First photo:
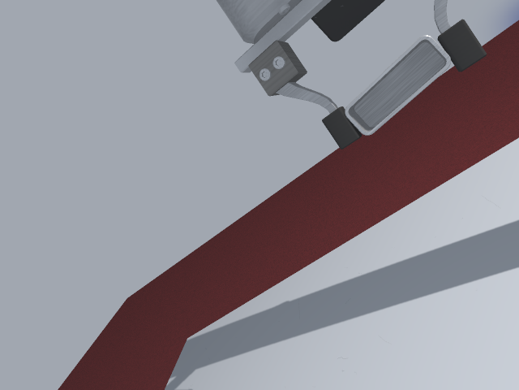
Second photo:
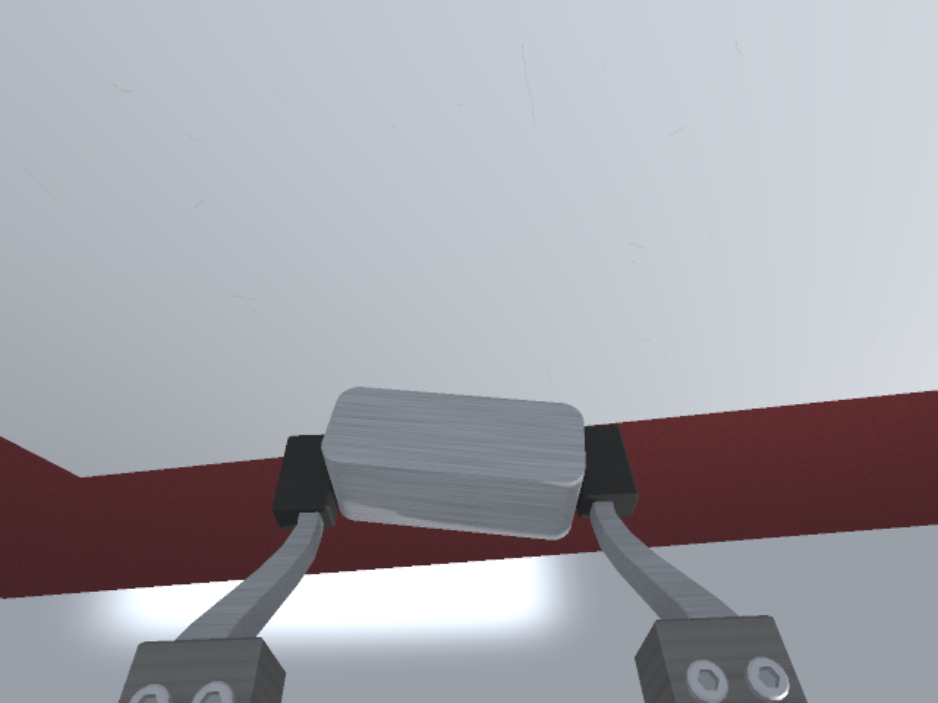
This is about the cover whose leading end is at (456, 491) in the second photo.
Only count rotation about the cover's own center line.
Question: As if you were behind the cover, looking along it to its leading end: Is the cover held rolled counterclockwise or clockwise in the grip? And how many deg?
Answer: 8° clockwise
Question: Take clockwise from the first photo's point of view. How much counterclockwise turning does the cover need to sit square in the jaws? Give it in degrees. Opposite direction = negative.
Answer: -8
